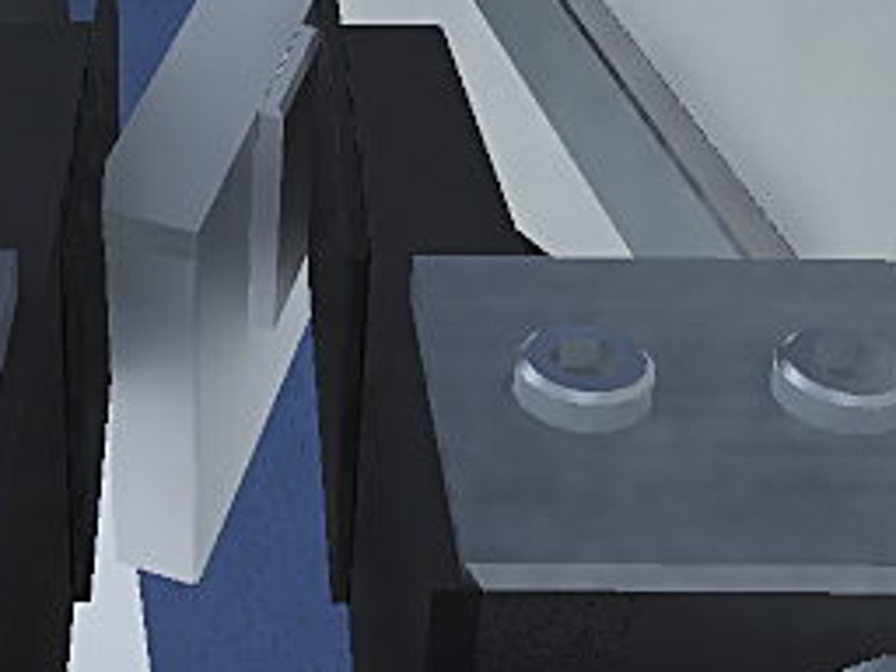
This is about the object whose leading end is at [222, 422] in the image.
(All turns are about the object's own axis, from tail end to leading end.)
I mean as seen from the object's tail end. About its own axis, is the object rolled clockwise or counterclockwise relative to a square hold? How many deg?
18.8° clockwise
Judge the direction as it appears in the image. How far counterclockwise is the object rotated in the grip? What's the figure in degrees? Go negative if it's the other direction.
-18.8
